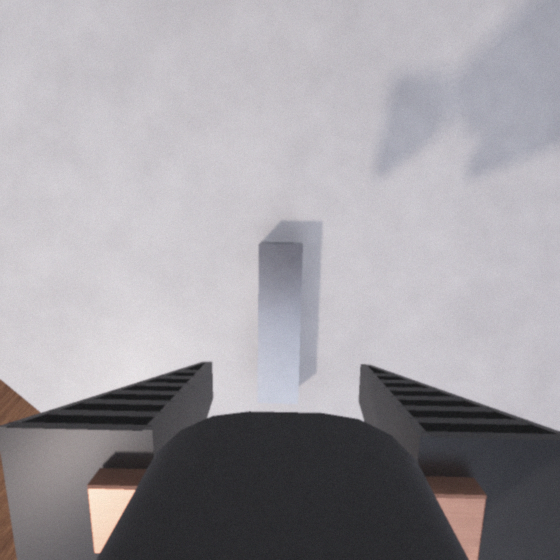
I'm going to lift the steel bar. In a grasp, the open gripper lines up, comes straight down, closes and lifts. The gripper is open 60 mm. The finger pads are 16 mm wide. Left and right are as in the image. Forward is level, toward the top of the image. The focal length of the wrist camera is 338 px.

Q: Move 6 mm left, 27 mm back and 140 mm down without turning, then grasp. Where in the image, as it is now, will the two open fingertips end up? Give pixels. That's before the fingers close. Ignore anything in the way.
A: [243, 330] and [315, 332]

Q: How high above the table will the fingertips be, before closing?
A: 16 mm

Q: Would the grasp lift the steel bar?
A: Yes.

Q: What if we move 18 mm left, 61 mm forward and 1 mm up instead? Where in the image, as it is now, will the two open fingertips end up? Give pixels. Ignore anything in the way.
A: [158, 229] and [317, 231]

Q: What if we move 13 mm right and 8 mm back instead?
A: [245, 397] and [391, 400]
